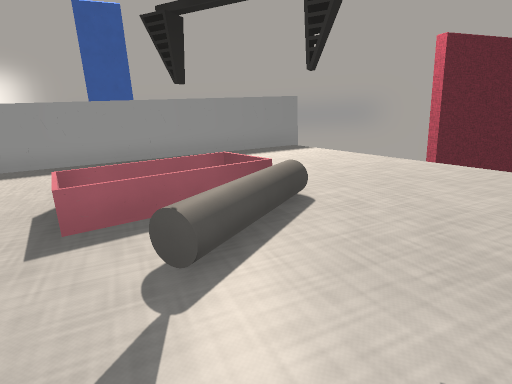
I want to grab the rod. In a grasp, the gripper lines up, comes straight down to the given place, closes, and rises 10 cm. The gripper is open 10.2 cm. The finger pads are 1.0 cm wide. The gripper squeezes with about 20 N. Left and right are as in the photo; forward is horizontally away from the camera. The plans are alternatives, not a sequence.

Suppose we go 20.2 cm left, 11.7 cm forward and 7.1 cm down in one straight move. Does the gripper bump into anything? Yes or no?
No

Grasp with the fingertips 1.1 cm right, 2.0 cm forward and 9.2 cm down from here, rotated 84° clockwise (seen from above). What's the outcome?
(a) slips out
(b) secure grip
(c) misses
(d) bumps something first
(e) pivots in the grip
d

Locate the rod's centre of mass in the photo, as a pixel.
(250, 198)

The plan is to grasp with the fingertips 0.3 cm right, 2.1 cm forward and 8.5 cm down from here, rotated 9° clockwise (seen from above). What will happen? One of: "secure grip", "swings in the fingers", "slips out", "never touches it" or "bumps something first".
slips out

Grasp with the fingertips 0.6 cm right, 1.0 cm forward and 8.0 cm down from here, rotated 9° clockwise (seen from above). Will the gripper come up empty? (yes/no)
yes

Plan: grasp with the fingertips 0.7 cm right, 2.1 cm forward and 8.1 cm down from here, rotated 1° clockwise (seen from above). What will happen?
It slips out of the fingers as they lift.
